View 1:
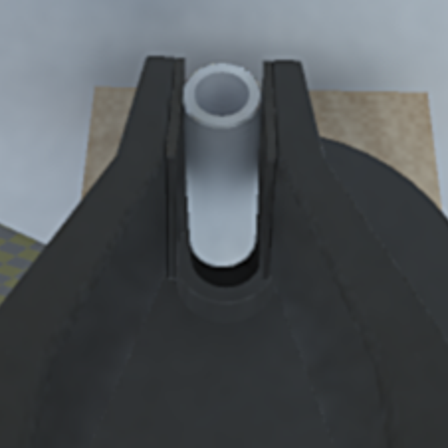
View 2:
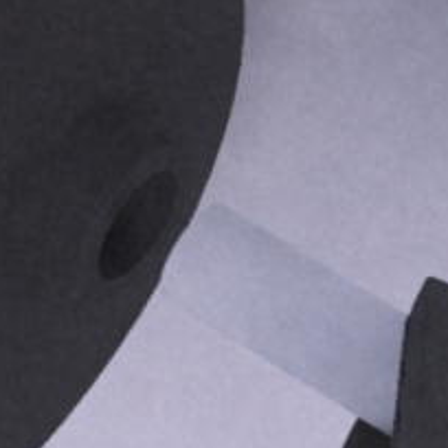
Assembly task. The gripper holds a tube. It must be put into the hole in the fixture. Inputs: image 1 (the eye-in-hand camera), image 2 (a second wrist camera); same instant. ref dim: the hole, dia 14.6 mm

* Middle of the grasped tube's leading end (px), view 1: [222, 236]
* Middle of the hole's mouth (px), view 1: [226, 254]
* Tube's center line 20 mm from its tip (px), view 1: [222, 183]
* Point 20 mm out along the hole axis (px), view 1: [226, 204]
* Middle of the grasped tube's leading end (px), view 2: [194, 251]
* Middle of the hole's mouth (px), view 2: [138, 226]
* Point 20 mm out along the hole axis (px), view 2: [286, 314]
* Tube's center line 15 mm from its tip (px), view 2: [305, 318]
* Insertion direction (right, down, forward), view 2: [-0.86, -0.51, 0.07]
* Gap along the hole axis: 7.1 mm
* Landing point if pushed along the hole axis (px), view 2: [142, 219]
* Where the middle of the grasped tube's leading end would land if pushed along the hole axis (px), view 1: [222, 253]

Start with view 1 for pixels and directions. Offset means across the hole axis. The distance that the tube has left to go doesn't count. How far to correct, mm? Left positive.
-0.7 mm

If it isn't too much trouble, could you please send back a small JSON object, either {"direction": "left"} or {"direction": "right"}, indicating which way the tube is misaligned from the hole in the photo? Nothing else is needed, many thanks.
{"direction": "left"}

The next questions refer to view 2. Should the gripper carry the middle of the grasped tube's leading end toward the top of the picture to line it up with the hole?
No

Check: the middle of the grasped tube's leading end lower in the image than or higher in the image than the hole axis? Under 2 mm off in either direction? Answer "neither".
neither
